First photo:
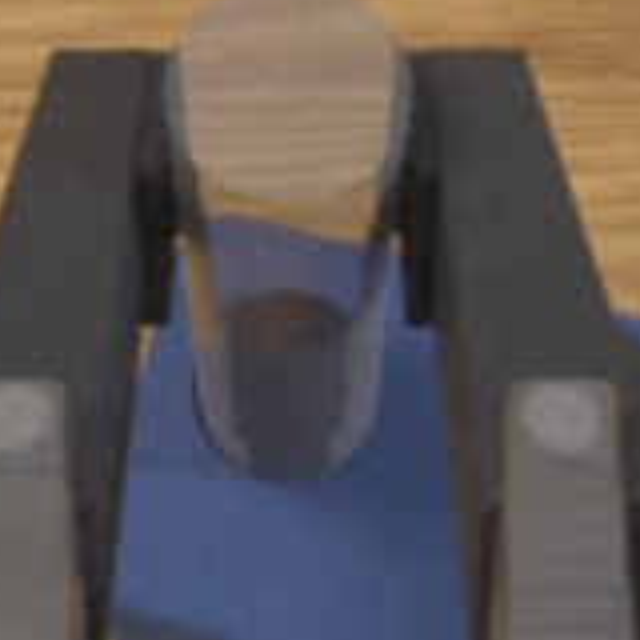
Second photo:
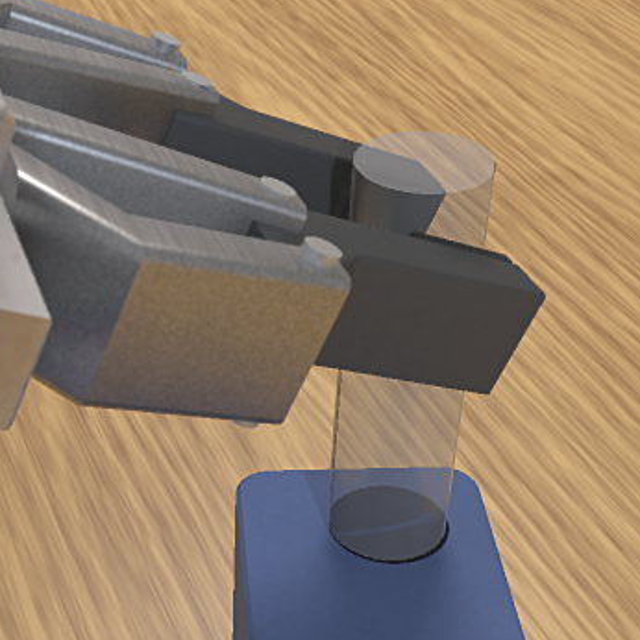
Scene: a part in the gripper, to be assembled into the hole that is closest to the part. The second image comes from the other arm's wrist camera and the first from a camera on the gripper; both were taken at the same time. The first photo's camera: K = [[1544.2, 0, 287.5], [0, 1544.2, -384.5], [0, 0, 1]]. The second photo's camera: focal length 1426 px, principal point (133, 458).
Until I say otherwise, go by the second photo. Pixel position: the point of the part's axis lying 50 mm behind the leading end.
(414, 251)
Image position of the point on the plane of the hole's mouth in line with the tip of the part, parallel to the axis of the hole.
(385, 526)
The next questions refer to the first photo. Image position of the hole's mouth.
(283, 380)
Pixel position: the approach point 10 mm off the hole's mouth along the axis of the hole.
(283, 344)
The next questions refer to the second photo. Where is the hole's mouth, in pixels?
(388, 523)
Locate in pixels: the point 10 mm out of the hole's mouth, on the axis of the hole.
(393, 474)
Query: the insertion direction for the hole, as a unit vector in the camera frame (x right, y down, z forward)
[0.03, 0.79, 0.61]
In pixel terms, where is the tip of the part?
(385, 525)
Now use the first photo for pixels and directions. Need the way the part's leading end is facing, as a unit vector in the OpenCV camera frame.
[0.00, 0.71, 0.70]
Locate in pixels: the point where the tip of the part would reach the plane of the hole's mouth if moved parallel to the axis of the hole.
(288, 387)
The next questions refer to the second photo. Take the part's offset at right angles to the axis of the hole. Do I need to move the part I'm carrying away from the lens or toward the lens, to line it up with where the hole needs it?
I need to move it away from the lens.
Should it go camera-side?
No.
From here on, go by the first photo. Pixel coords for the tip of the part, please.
(288, 387)
